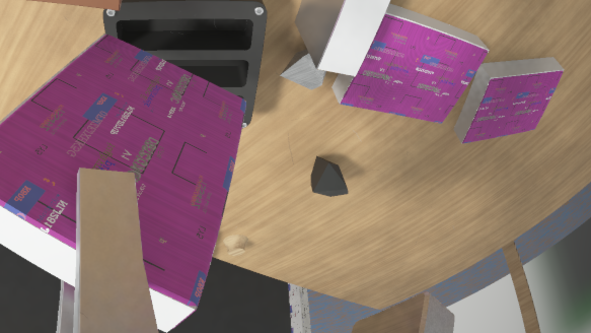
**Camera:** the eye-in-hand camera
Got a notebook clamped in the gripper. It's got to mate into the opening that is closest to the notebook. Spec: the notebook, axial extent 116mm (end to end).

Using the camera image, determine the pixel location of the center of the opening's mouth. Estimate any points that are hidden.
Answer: (184, 35)

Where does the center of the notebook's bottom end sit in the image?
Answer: (169, 81)

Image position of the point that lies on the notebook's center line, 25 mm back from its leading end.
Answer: (155, 105)

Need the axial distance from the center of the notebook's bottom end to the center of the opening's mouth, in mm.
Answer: 41.5

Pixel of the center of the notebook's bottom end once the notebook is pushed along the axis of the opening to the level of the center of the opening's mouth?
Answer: (169, 37)

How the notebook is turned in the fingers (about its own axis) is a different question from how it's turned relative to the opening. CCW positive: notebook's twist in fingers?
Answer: +2.8°

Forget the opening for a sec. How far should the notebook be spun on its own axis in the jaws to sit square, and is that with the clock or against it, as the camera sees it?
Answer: 2.8 degrees with the clock

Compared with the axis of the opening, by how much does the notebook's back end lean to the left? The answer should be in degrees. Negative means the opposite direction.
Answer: 13.7

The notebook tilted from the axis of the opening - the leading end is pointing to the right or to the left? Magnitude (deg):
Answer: 13.7 degrees right

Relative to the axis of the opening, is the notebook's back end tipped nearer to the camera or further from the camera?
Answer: Nearer

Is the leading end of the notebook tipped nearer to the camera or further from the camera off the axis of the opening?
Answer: Further

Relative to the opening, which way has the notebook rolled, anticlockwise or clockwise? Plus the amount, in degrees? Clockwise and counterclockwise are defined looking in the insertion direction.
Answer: 20.6 degrees clockwise

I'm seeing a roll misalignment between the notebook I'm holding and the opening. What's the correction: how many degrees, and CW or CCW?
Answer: 20.6° CCW

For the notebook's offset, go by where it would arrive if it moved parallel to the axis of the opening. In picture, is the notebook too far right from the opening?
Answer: No

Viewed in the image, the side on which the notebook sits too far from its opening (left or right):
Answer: Left

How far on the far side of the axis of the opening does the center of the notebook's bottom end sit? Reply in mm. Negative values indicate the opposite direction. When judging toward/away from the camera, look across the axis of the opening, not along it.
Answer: 1.9

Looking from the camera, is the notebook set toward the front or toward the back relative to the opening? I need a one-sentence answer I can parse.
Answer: It is set toward the back.
